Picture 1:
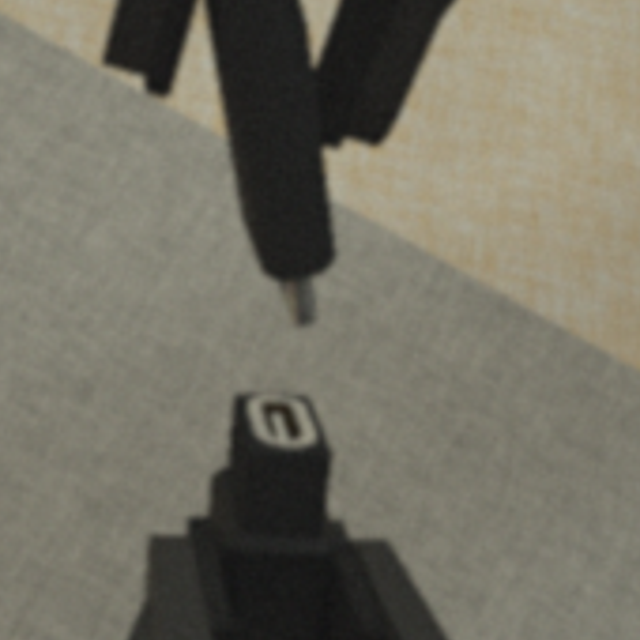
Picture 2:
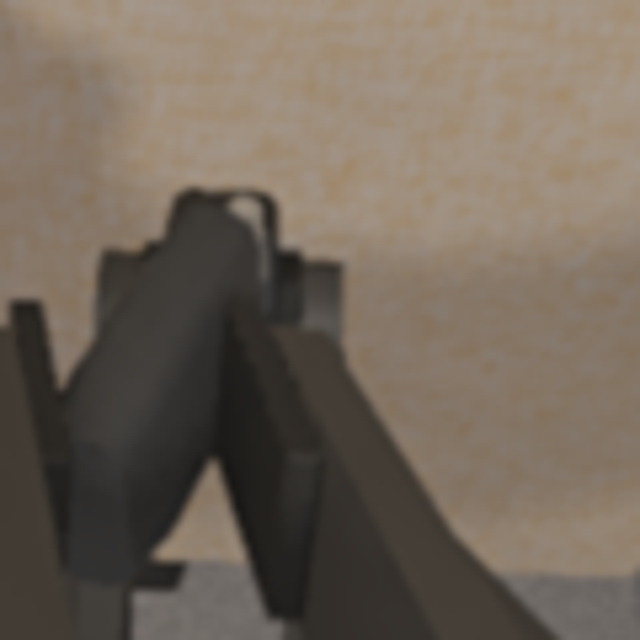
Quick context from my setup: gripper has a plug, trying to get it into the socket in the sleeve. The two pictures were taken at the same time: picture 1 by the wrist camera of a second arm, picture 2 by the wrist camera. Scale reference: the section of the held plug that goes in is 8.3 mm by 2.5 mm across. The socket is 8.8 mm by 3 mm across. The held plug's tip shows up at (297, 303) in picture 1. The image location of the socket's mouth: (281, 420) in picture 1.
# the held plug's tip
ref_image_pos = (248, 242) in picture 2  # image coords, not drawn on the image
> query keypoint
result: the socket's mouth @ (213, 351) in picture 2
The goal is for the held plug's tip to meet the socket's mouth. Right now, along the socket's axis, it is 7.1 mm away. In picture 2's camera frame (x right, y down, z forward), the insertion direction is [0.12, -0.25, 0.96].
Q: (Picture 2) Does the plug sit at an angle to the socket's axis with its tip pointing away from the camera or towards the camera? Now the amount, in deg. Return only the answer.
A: Towards, 17°

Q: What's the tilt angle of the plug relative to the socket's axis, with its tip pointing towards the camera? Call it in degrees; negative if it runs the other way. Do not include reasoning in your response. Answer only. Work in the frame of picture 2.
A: 17

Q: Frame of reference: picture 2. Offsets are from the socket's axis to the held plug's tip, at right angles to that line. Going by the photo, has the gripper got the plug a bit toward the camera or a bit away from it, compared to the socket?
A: A bit toward the camera, 11 mm.

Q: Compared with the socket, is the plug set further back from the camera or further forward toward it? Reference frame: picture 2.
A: Further forward

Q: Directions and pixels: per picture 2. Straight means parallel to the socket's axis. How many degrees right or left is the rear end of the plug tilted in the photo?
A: 14° left.

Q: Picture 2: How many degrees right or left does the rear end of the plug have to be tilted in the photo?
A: 14° right.

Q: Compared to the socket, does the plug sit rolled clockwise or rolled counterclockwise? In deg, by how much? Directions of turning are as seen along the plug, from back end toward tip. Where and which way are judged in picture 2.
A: Counterclockwise, 4°

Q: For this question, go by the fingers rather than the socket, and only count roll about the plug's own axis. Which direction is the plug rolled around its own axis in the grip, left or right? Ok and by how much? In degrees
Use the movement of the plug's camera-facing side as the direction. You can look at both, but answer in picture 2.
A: Left, 11°
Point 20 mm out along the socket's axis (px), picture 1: (304, 195)
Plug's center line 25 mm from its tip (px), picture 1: (259, 52)
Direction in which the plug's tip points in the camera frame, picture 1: [0.16, 0.74, 0.66]
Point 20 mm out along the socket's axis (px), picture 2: (202, 441)
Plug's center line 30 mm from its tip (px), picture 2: (111, 472)
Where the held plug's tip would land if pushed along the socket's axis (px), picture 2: (250, 218)
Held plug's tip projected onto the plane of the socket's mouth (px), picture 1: (290, 373)

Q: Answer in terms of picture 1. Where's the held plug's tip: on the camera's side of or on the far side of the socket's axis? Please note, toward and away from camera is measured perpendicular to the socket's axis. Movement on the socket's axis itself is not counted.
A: Far side

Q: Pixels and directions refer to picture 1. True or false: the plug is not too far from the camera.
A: False
